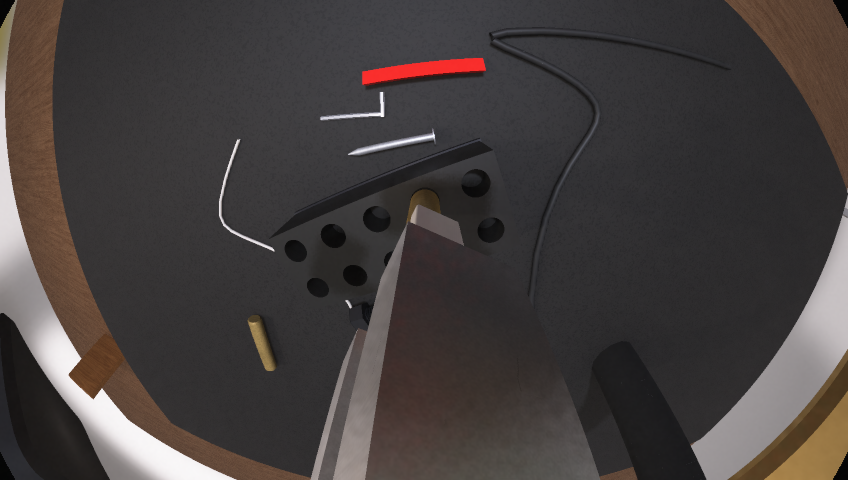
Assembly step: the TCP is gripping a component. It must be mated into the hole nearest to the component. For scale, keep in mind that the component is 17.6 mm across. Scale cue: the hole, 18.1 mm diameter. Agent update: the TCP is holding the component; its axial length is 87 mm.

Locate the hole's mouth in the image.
(425, 201)
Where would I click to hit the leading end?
(424, 202)
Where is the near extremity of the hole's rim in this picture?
(425, 187)
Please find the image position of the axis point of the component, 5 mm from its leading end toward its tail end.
(424, 205)
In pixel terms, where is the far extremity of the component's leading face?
(424, 213)
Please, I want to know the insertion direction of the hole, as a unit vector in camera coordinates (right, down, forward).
[0.02, -0.43, 0.90]
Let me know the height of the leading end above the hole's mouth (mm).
2.6
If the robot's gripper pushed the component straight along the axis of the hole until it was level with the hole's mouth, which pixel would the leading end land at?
(425, 201)
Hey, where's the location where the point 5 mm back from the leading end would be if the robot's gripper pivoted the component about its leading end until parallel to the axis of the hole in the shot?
(424, 205)
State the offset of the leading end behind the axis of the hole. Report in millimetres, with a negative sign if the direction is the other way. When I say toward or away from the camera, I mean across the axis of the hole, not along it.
0.0
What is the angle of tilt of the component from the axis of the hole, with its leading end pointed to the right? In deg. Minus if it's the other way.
0
